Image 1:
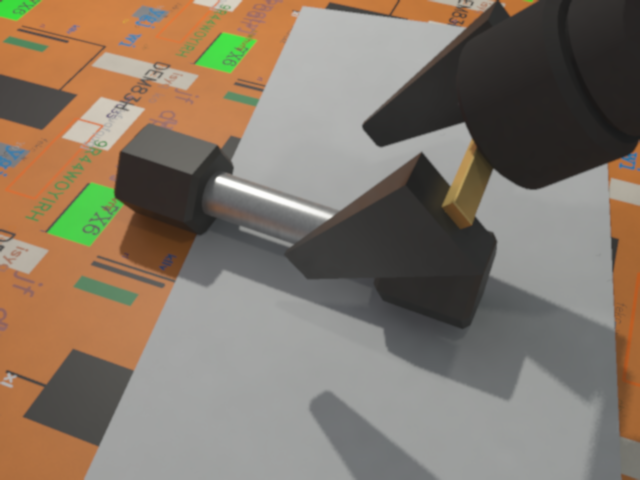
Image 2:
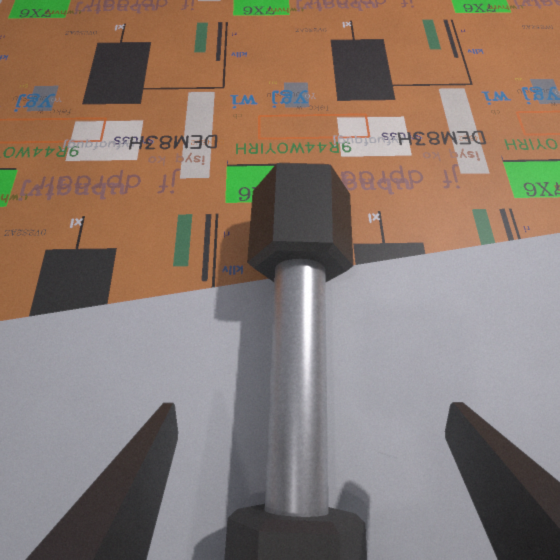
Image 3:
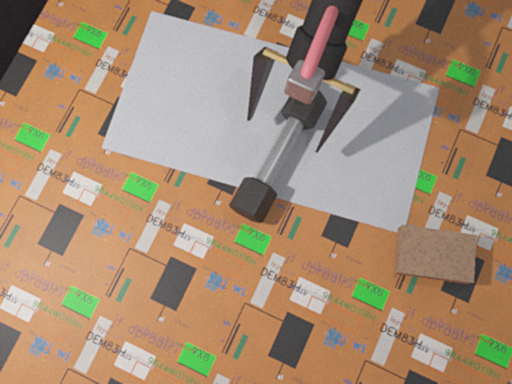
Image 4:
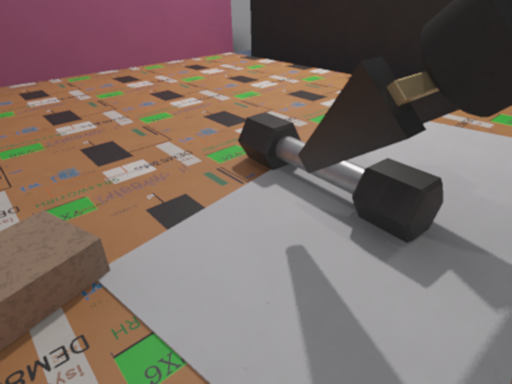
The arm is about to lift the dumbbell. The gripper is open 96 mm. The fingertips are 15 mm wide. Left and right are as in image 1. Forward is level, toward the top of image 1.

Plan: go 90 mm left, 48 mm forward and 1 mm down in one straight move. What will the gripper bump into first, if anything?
Nothing
